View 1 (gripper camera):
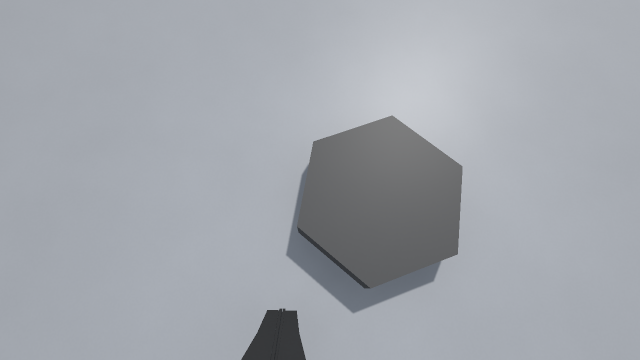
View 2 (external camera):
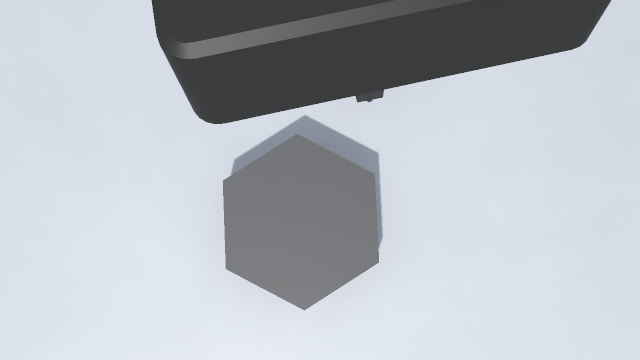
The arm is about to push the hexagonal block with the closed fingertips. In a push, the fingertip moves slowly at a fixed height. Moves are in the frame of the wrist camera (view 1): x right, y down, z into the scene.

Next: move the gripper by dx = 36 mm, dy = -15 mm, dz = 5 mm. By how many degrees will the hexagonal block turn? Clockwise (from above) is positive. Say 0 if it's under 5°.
-20
